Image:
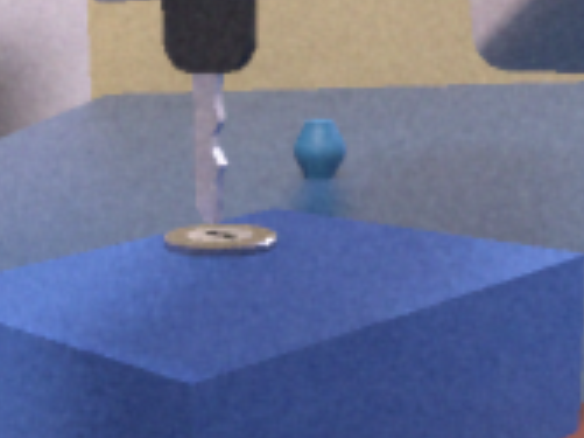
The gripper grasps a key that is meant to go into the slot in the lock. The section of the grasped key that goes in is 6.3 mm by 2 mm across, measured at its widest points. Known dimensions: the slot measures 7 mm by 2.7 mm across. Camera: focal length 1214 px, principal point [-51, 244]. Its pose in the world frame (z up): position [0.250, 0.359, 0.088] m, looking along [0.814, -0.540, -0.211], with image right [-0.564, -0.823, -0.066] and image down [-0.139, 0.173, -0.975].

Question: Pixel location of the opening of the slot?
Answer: [219, 234]

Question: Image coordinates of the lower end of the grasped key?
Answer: [212, 222]

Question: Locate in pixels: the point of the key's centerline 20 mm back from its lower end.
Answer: [210, 115]

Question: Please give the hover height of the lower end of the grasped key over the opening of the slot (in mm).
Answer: 3.2

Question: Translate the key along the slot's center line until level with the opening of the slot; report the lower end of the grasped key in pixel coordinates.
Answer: [212, 239]

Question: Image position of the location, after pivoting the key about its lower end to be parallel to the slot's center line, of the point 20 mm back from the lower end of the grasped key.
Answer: [210, 115]

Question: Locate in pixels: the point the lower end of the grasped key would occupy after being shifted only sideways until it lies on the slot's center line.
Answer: [219, 218]

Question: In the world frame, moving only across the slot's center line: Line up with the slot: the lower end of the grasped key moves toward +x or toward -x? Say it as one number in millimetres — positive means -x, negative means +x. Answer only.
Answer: -1.6

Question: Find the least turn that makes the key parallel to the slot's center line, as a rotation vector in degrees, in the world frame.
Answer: [0, 0, 0]

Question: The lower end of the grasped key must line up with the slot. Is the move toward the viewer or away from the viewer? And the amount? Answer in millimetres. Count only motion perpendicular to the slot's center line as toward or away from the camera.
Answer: Hard to tell from this view: somewhere between 5.0 mm toward and 9.0 mm away. I'd look again from closer, or from another side.

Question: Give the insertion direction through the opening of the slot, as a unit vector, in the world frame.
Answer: [0.00, 0.00, -1.00]

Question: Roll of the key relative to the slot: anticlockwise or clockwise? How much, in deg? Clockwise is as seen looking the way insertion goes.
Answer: Unclear from this view: somewhere between 9.0° clockwise and 39.0° anticlockwise. I'd look again from closer, or from another side.

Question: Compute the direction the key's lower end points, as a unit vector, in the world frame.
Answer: [0.00, 0.00, -1.00]
